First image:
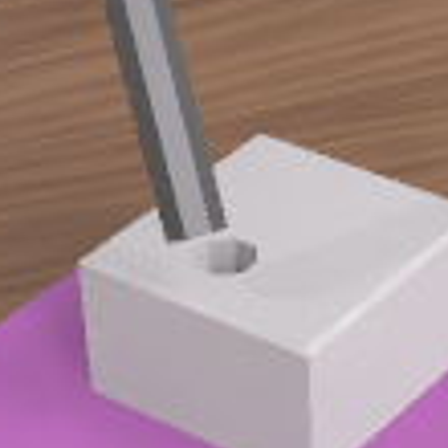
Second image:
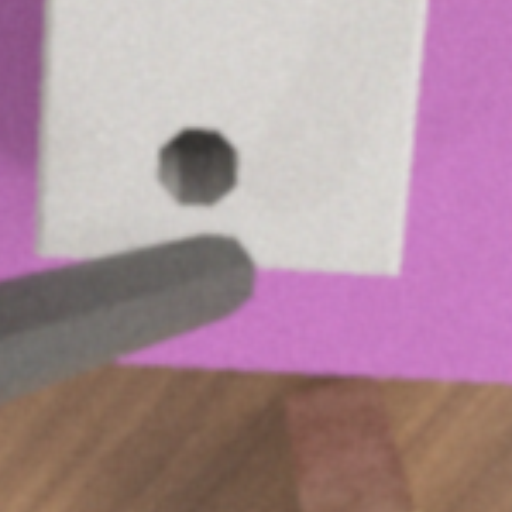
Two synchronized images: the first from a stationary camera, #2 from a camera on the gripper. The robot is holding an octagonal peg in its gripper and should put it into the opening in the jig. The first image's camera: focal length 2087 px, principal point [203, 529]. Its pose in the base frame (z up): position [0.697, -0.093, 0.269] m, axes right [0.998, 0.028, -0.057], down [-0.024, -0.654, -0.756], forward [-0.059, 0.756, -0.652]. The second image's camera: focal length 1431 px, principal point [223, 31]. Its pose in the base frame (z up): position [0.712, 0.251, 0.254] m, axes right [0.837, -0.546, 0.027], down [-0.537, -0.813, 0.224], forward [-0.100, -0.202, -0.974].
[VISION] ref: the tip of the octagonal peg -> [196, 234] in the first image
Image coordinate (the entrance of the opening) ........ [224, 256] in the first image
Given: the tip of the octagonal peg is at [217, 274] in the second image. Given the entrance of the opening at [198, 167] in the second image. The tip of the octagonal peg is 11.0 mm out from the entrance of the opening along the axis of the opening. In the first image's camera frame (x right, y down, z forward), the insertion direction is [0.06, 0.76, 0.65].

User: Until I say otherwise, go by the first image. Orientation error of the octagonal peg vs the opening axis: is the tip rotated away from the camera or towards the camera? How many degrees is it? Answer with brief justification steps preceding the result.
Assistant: If it were straight, the octagonal peg would be seen about 57° from end-on
It's seen about 84° from end-on
Its back end leans 84 - 57 = 27° away from the camera, so its tip points towards the camera
So: towards, 27°
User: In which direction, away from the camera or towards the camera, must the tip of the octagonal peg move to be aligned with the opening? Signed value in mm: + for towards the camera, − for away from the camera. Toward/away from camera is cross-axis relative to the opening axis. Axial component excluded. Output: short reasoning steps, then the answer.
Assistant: The first image: tip at [196, 234], opening at [224, 256]
The second image: tip at [217, 274], opening at [198, 167]
Let g be the gap along the axis, d the offset away from the first image's camera, and s the offset to the right in the first image
s ≈ -4.4 mm
In the first image it looks 3.9 mm out along the axis: 0.84 g + 0.55 d = 3.9
In the second image it looks 13.3 mm out along the axis: 0.31 g - 0.78 d - 0.55 s = 13.3
Solving: g = 10.9 mm, d = -9.6 mm
So: -9.6
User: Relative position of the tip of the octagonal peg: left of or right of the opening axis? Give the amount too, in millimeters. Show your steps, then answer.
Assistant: Tip at [196, 234], opening at [224, 256]
Gap along the axis ≈ 11.0 mm
Pushed straight in, it lands at [200, 291]
Its miss has a component of 26.3 px left
Scale that way ≈ 6.04 px/mm
Offset = 26.3 / 6.04 = 4.4 mm
So: left, 4.4 mm
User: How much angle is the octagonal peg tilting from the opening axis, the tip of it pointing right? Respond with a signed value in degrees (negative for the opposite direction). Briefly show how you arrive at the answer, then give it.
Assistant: Tip at [196, 234]
30 mm back along its center line: [148, 48]
If it were straight, that would be at [185, 65]
The difference has a component of 36.6 px left
At about 6.49 px/mm, that's 36.6 / 6.49 = 5.6 mm
Its back end leans asin(5.6 / 30) = 11° that way, so its tip points right
So: 11
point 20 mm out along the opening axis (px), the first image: [218, 152]
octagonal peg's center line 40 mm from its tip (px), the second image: [58, 322]
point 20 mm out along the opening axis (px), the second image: [200, 221]
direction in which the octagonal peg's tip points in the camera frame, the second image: [0.39, 0.04, 0.92]
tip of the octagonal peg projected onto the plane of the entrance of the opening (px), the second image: [215, 242]
